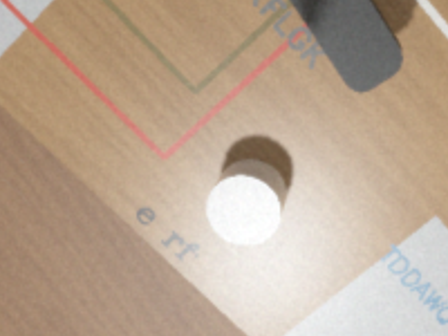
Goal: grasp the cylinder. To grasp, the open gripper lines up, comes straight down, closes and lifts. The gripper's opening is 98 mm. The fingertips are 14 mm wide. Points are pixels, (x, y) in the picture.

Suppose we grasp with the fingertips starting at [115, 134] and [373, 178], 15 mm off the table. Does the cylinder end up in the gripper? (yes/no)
no
